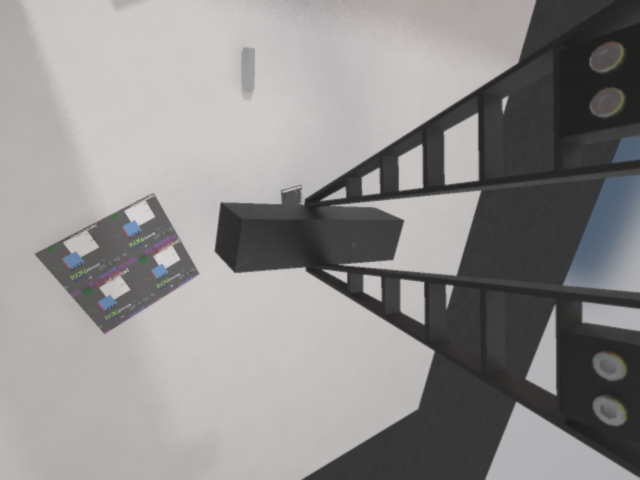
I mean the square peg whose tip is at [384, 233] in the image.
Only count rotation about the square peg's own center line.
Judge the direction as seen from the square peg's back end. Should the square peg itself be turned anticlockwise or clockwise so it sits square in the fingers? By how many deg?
21 degrees anticlockwise
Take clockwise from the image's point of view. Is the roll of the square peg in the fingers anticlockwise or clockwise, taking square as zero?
Clockwise
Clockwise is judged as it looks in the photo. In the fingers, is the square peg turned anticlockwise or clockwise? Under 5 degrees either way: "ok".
Clockwise
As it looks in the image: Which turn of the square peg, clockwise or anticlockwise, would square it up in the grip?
Anticlockwise
